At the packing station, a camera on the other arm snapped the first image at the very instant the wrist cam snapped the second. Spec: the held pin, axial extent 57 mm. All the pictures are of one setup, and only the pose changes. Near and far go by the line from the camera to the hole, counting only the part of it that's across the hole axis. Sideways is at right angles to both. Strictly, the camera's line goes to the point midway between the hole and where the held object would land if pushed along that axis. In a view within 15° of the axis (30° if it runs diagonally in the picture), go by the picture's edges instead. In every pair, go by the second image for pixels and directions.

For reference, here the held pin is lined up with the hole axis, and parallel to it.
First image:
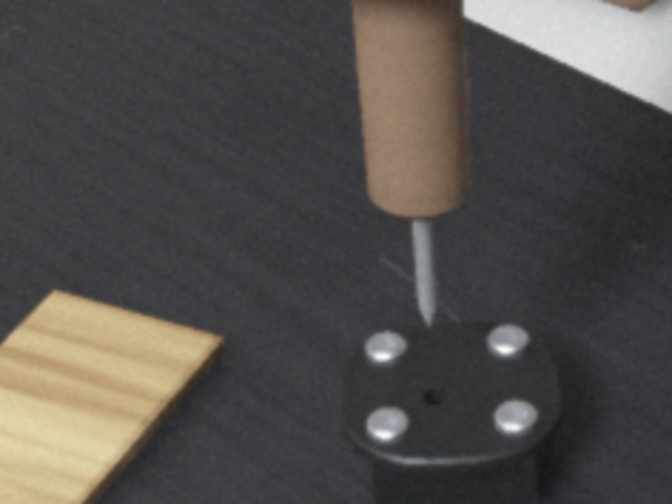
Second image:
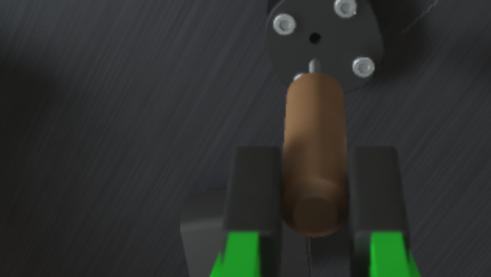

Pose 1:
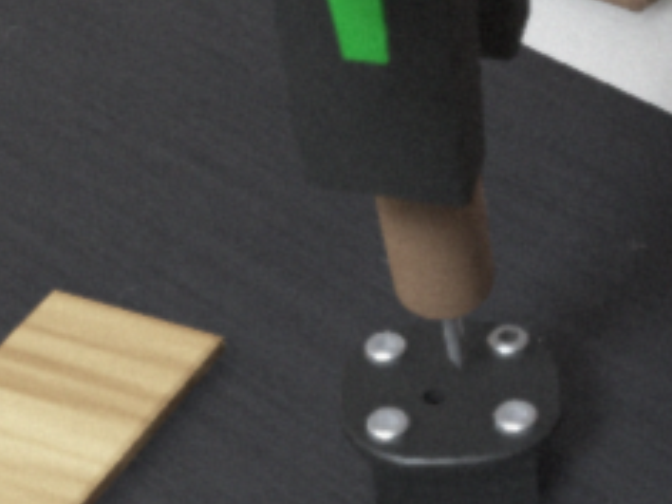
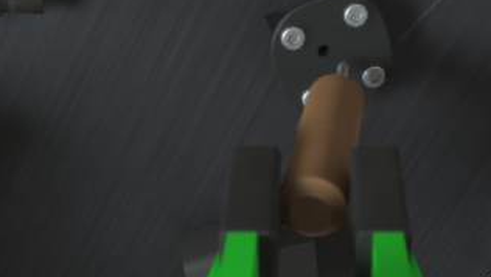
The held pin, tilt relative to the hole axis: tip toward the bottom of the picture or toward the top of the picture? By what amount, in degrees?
Up, 1.5°
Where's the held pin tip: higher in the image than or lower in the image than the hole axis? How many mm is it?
Lower, 2.0 mm
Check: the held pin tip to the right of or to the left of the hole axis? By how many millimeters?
Right, 4.0 mm
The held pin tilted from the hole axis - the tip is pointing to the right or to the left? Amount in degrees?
Right, 18.6°
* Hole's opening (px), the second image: x=323, y=51
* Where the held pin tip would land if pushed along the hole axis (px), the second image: x=343, y=58
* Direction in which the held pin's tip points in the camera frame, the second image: [0.12, -0.50, 0.86]

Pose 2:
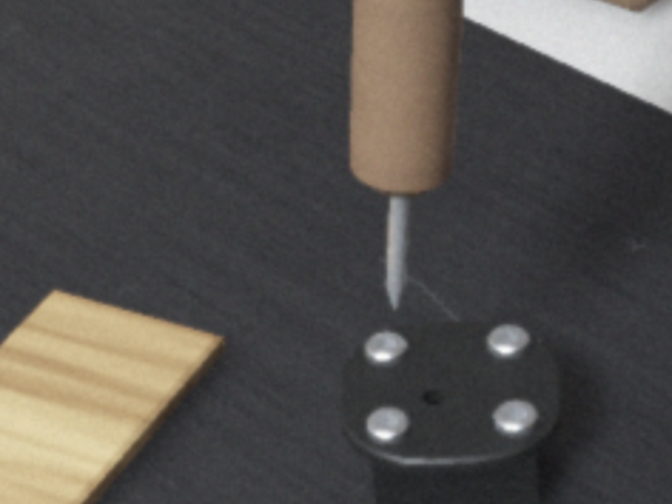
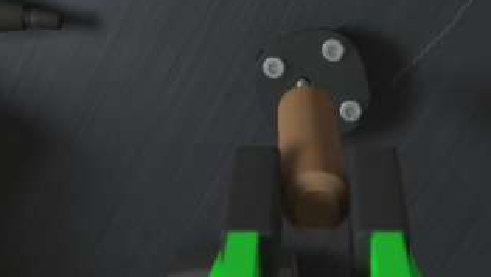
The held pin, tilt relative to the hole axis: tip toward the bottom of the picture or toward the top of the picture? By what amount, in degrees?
Up, 5.0°
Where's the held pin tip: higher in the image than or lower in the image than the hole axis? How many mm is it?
Higher, 3.7 mm
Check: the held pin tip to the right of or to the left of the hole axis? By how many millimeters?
0.0 mm
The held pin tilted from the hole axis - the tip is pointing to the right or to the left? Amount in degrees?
Left, 3.7°
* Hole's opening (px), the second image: x=303, y=82
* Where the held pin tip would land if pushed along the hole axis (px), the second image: x=303, y=65
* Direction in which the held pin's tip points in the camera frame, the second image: [-0.05, -0.43, 0.90]

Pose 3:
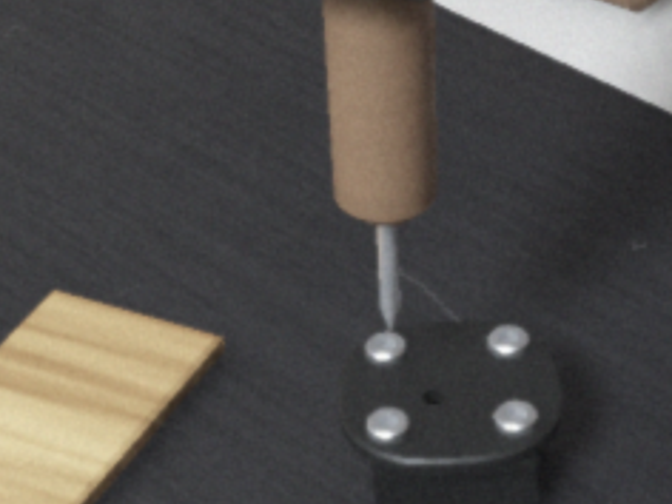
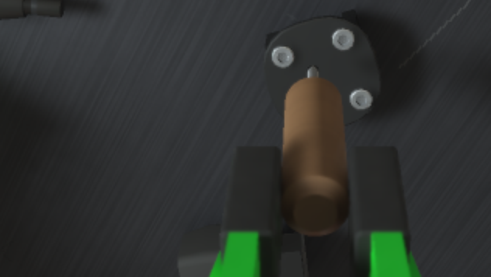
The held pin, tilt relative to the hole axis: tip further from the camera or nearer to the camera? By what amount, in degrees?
Nearer, 2.0°
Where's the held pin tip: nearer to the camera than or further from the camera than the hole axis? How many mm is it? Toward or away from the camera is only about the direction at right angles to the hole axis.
Nearer, 4.4 mm
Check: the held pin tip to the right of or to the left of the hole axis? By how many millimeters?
Left, 0.1 mm
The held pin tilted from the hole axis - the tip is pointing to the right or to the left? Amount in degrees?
Left, 0.5°
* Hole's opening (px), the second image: x=313, y=71
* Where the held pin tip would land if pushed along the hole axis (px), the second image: x=312, y=51
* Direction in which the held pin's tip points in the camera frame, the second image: [-0.01, -0.48, 0.88]

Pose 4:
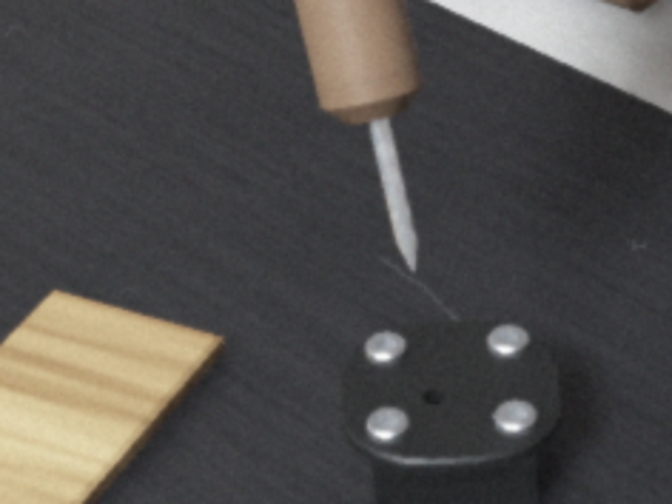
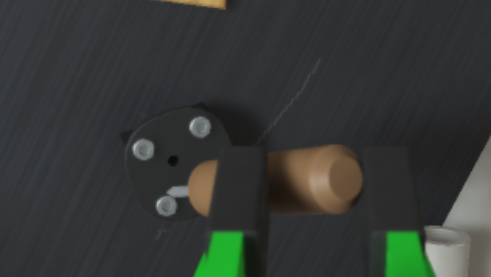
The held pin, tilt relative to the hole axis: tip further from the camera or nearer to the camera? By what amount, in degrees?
Further, 7.4°
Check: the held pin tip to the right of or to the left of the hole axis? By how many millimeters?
Left, 4.3 mm
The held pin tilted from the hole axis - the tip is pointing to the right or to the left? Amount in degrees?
Left, 25.5°
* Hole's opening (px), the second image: x=173, y=160
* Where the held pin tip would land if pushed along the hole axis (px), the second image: x=152, y=164
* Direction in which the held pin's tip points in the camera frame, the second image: [-0.59, 0.05, 0.80]
